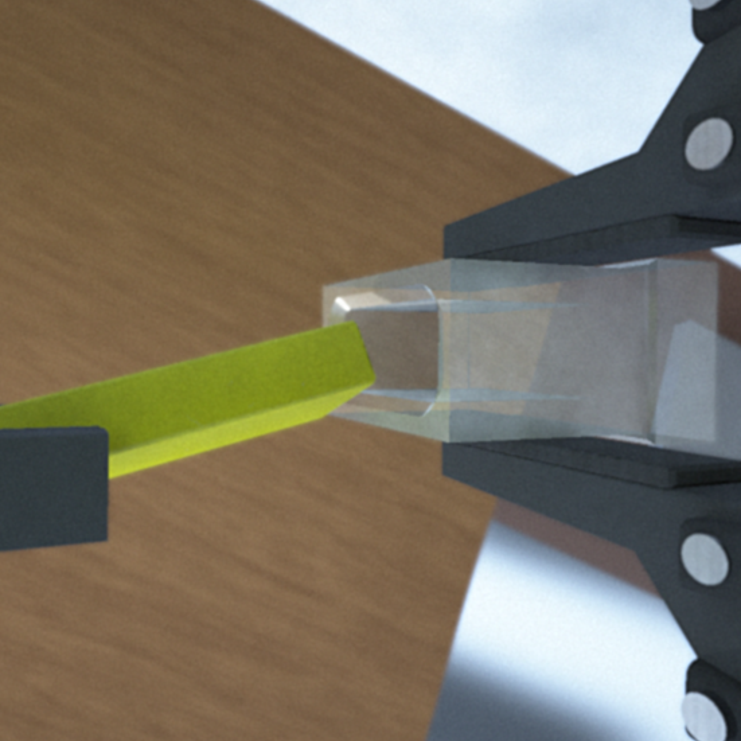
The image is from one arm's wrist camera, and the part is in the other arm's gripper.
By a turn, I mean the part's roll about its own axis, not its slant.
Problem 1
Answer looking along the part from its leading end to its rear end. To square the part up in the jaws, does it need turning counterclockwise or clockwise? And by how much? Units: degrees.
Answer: 17.5 deg counterclockwise
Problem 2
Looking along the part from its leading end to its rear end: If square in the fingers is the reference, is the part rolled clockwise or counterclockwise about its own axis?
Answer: Clockwise
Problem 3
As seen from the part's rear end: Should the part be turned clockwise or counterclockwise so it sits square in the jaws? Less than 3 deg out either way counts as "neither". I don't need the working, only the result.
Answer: Clockwise
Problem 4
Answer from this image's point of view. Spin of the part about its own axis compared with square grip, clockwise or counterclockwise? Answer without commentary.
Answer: Counterclockwise
